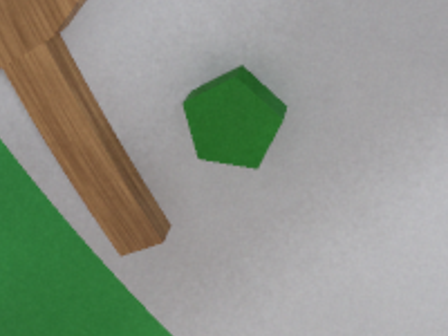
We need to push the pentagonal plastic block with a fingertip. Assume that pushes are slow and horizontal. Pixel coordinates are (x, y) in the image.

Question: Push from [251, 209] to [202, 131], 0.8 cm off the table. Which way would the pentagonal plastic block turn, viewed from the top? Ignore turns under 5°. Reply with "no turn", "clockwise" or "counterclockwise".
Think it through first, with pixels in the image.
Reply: In the image, it goes mostly up.
The center of mass is at [234, 119].
The push's line passes left of the center of mass.
Pushing up, left of the center of mass, turns it clockwise.
Answer: clockwise
